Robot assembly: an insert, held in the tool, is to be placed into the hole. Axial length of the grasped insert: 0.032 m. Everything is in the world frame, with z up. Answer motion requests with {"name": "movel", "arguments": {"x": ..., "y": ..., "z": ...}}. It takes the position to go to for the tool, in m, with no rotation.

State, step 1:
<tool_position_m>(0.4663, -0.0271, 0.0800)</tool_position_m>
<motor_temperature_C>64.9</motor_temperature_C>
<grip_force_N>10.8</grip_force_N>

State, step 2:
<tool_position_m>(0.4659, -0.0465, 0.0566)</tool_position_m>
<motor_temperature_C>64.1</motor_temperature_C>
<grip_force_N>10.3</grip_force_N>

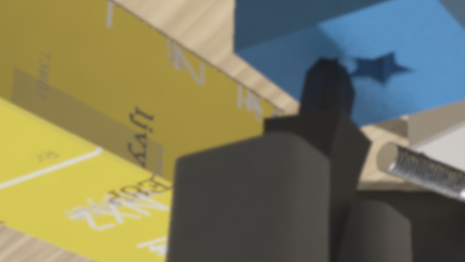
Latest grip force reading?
10.3 N

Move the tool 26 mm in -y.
{"name": "movel", "arguments": {"x": 0.4659, "y": -0.0725, "z": 0.0566}}

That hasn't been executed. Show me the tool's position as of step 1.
(0.4663, -0.0271, 0.0800)

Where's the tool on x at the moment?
0.4659

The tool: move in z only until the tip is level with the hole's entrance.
{"name": "movel", "arguments": {"x": 0.4659, "y": -0.0465, "z": 0.0562}}
